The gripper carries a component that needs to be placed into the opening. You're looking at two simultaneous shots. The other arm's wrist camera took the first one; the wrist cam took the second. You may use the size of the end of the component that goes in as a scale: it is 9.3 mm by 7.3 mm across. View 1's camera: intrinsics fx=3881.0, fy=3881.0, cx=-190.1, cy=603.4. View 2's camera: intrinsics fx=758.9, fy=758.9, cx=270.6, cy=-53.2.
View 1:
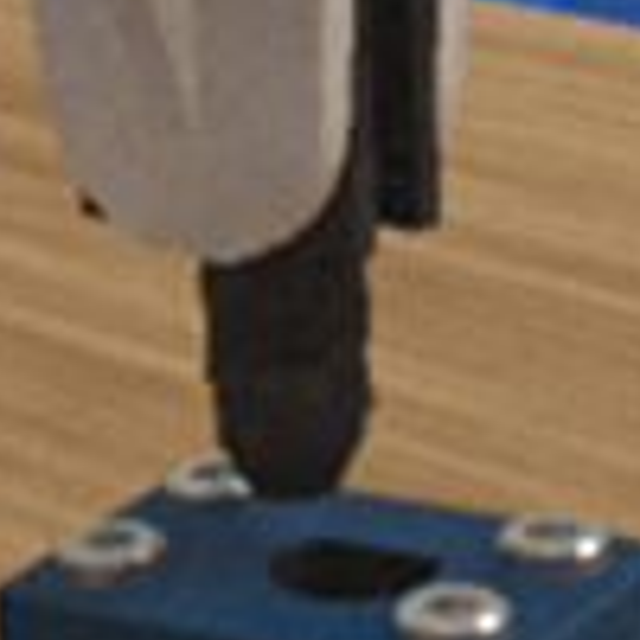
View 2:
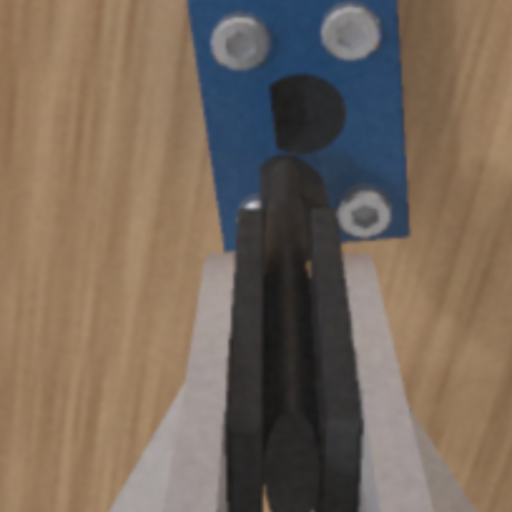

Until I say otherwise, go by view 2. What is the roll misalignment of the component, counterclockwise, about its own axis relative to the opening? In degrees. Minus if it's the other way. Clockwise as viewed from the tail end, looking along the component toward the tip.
-5.9
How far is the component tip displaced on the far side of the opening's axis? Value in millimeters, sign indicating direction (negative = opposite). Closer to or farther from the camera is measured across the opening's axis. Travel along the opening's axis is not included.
5.7
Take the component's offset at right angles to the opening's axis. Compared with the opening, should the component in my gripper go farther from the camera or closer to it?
It should go closer to the camera.
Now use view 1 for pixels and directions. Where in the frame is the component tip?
x=293, y=484
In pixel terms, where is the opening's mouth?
x=353, y=567
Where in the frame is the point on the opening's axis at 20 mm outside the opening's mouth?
x=338, y=253
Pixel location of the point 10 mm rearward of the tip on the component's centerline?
x=285, y=331
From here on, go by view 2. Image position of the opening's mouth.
x=300, y=114
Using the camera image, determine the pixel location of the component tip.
x=283, y=176
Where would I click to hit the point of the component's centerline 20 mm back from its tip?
x=287, y=313
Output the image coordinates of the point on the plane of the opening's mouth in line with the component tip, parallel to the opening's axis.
x=283, y=158
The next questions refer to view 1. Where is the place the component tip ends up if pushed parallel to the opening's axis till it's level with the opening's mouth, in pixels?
x=296, y=537
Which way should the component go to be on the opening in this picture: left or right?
right
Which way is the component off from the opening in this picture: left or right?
left
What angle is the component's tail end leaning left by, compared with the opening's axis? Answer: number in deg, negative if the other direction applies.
0.0
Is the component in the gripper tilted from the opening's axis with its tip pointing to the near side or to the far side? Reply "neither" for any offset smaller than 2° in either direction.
neither
